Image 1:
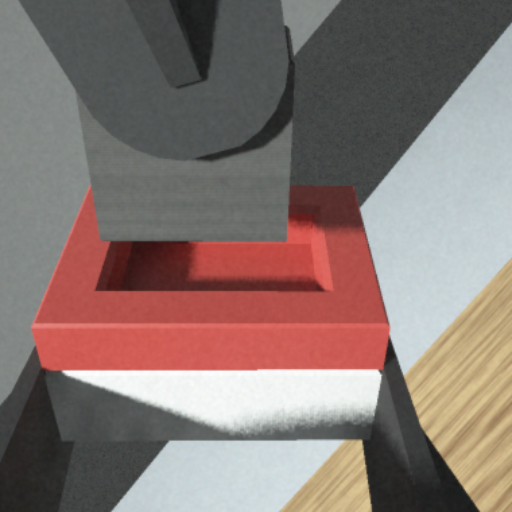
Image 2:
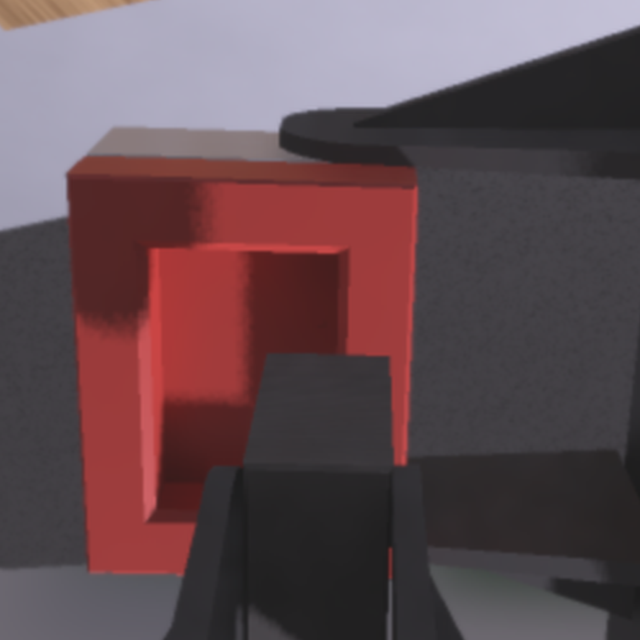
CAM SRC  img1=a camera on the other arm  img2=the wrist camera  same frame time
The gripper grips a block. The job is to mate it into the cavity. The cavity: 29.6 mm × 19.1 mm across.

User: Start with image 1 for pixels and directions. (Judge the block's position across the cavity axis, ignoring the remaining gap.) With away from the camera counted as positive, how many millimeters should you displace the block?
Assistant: 8.9 mm

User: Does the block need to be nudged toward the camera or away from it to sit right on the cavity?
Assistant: Away from it

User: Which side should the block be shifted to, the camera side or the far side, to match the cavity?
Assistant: The far side, 8.9 mm.

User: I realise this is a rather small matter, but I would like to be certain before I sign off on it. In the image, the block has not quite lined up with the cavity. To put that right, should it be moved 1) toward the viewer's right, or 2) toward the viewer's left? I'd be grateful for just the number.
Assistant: 1

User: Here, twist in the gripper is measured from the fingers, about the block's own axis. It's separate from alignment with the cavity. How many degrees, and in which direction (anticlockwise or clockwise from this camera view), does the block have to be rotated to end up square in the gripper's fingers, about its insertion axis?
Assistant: 2°, anticlockwise

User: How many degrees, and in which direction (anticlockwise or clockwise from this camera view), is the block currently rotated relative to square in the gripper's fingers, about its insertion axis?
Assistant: 2°, clockwise
